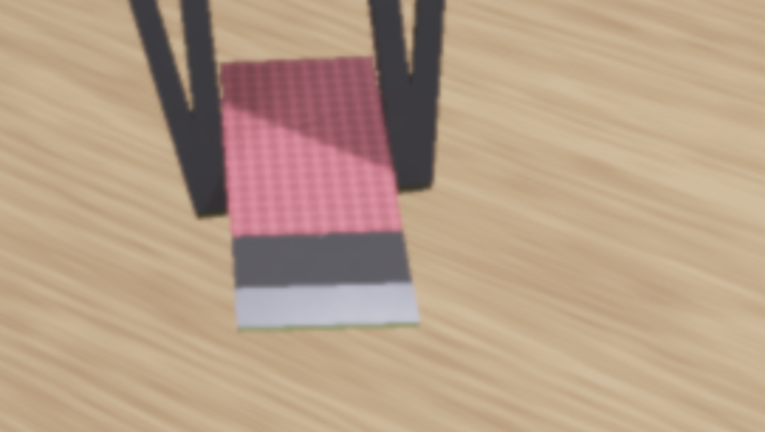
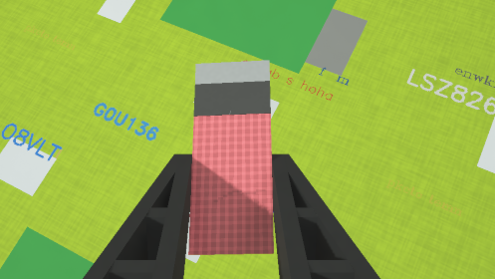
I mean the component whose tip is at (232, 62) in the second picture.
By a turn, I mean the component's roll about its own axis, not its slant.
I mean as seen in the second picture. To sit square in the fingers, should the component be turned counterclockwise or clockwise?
Clockwise
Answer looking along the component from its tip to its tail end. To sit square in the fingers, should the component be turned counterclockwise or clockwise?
Counterclockwise
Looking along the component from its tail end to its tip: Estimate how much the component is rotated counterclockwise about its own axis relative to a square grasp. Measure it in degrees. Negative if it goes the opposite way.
7
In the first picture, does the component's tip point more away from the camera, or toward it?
Toward
